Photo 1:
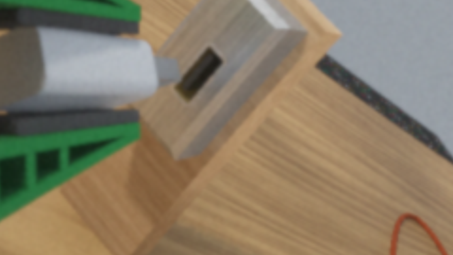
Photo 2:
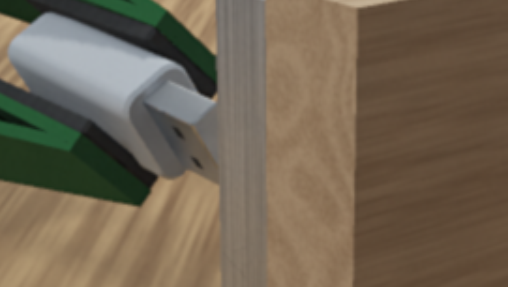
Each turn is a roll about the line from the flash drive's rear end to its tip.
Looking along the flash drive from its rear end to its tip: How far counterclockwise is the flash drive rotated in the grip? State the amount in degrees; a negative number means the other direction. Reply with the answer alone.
15.1

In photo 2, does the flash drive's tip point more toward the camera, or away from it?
Toward
